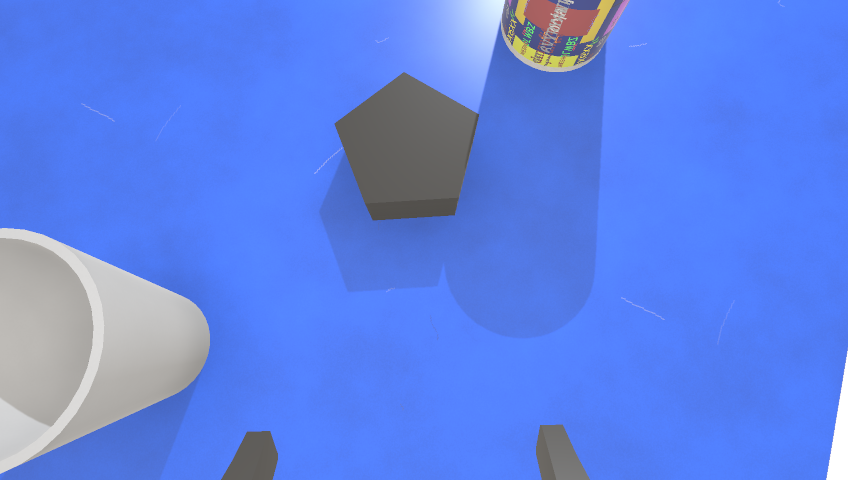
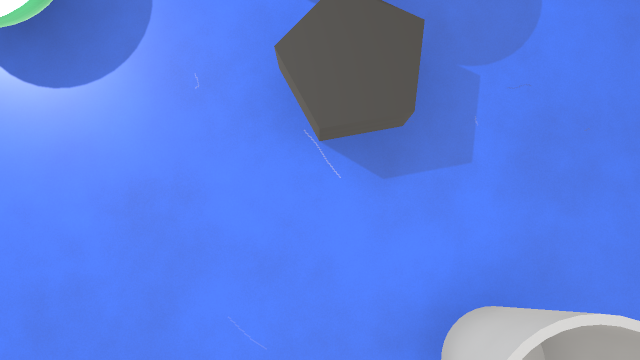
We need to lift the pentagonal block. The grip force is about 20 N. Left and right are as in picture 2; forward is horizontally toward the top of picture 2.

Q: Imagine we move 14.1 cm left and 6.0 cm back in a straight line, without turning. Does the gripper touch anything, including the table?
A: No.
